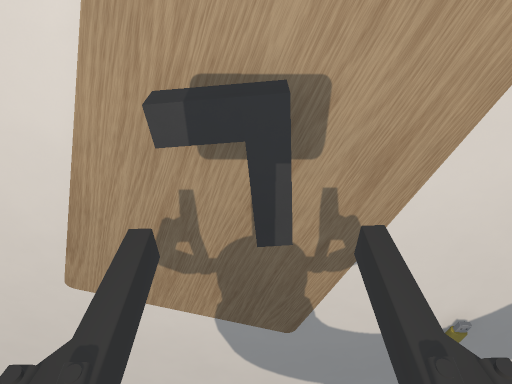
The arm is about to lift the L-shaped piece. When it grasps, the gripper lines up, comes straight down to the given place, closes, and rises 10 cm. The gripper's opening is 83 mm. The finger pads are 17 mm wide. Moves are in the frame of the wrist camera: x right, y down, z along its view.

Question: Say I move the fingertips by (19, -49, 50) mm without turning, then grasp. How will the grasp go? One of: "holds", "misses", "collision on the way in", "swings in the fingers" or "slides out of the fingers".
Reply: collision on the way in

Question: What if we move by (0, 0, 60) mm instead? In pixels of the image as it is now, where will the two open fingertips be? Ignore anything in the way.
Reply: (187, 227) and (325, 225)

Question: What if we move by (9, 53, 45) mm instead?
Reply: (198, 324) and (347, 322)
